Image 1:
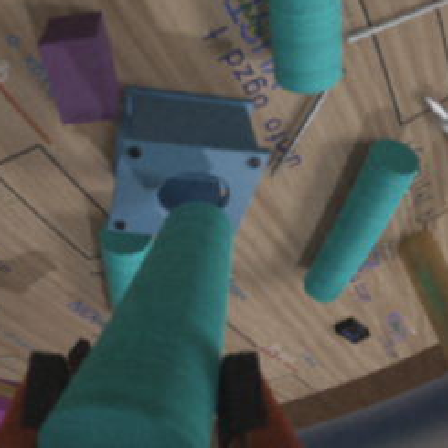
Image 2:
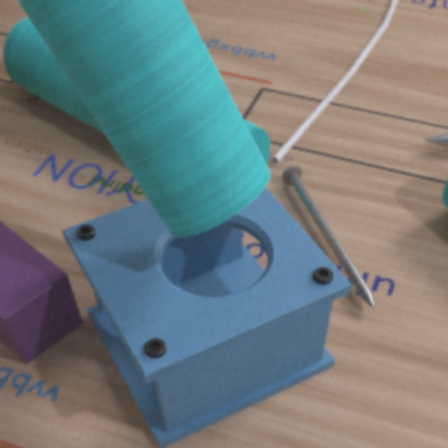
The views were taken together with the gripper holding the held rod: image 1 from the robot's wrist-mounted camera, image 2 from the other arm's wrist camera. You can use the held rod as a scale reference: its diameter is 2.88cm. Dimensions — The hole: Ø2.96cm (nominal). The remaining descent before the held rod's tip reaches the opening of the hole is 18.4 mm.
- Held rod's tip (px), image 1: (197, 234)
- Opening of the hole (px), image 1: (191, 198)
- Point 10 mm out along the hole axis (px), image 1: (193, 215)
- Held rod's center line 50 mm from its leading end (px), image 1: (180, 290)
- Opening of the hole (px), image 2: (213, 252)
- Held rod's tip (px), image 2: (218, 200)
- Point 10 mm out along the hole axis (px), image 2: (212, 224)
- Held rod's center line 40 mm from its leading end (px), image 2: (125, 42)
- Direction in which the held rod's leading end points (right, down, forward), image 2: [0.48, 0.70, 0.53]
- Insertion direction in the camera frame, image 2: [0.01, 0.56, 0.83]
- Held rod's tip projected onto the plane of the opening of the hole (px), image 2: (220, 254)
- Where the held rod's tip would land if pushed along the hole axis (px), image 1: (193, 201)

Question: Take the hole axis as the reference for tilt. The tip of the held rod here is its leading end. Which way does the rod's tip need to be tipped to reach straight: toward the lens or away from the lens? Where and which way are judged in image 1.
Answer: Toward the lens, by 32.7°.

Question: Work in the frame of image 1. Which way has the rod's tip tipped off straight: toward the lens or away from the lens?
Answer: Away from the lens, by 32.7°.

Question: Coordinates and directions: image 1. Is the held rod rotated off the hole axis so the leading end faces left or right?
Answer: Right

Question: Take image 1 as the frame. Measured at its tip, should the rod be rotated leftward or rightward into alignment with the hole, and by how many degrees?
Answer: Leftward, 7.9°

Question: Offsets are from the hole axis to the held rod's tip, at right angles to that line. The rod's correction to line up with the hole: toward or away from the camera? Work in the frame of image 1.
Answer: Toward

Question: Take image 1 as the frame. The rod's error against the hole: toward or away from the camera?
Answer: Away
